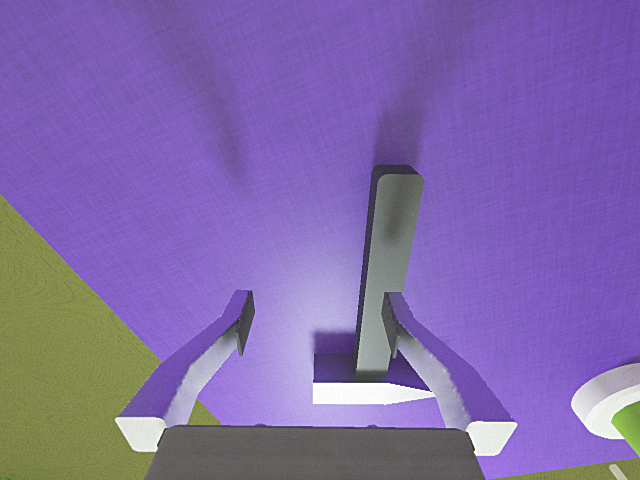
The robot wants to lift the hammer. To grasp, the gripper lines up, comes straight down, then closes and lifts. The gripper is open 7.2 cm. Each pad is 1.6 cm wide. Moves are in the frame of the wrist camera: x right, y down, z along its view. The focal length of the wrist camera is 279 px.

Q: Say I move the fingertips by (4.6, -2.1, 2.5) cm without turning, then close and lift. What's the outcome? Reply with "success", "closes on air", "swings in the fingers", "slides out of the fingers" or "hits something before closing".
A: swings in the fingers

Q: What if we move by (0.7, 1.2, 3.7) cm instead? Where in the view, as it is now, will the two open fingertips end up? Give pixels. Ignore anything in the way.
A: (276, 306) and (380, 308)

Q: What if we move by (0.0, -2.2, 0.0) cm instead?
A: (253, 261) and (382, 263)

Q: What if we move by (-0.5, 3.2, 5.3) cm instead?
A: (263, 328) and (359, 330)

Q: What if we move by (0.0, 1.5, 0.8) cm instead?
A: (257, 323) and (379, 325)

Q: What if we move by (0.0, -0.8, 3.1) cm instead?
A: (264, 278) and (372, 279)

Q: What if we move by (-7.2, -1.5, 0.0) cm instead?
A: (124, 274) and (253, 276)

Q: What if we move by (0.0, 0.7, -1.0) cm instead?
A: (249, 318) and (386, 320)
